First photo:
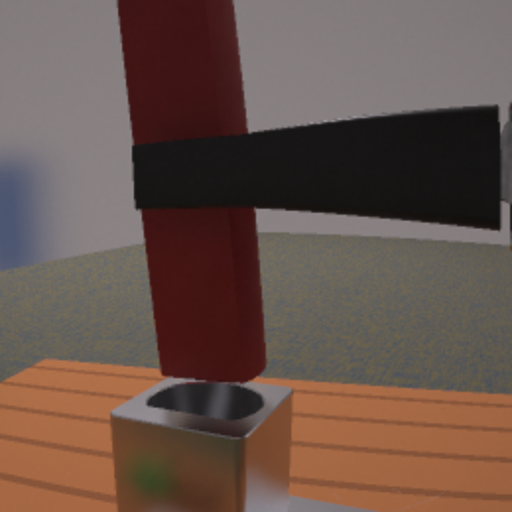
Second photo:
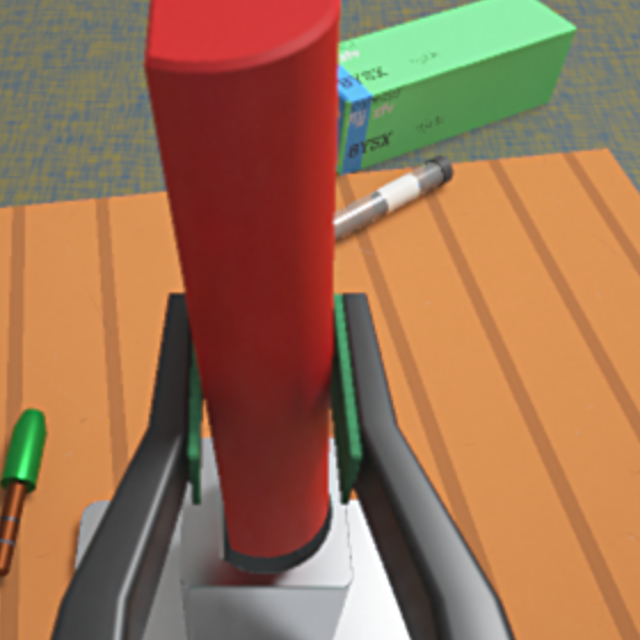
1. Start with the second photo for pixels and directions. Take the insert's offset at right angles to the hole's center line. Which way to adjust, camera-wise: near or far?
Far.

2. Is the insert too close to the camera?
Yes.

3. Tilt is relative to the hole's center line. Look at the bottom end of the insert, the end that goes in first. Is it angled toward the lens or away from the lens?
toward

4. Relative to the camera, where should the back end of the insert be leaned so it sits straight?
Toward the camera

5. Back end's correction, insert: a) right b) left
a

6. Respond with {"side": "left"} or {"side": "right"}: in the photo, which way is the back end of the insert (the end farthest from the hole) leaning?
{"side": "left"}

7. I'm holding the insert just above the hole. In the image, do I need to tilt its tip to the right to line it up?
No
